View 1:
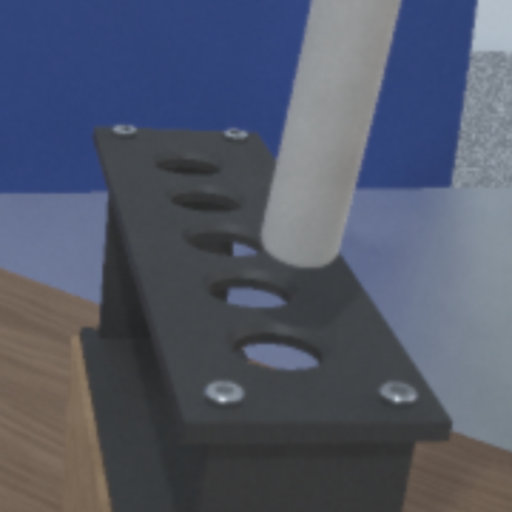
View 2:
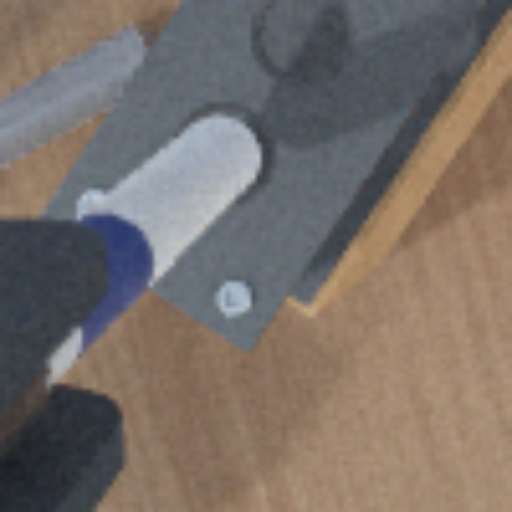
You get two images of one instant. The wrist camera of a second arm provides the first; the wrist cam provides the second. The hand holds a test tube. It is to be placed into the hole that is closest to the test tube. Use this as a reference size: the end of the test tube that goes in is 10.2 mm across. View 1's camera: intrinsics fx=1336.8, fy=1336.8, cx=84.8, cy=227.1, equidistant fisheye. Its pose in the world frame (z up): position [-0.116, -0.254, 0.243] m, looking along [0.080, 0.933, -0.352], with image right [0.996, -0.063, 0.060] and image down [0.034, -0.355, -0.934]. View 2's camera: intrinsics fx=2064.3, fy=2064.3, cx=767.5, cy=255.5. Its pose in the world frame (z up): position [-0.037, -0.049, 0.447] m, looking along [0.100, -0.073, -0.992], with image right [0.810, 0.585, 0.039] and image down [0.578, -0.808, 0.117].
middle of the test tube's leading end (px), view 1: (298,248)
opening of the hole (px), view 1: (278,345)
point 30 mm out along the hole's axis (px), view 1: (305,123)
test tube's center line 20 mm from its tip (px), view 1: (331,108)
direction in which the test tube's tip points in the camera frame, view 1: [-0.13, 0.86, 0.49]
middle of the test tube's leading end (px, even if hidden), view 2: (222,153)
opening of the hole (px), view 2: (224,153)
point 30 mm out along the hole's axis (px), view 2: (168,171)
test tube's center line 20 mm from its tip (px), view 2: (179,192)
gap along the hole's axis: 13 mm
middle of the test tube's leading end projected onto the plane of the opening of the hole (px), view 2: (243,147)
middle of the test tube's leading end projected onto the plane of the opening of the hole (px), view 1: (286,337)
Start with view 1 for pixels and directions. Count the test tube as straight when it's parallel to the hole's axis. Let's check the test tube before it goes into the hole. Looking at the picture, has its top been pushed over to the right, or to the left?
Right
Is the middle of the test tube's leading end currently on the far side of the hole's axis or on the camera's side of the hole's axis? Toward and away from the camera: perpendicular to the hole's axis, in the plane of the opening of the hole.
far side
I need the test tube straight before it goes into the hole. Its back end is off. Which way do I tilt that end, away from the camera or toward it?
Away from the camera.
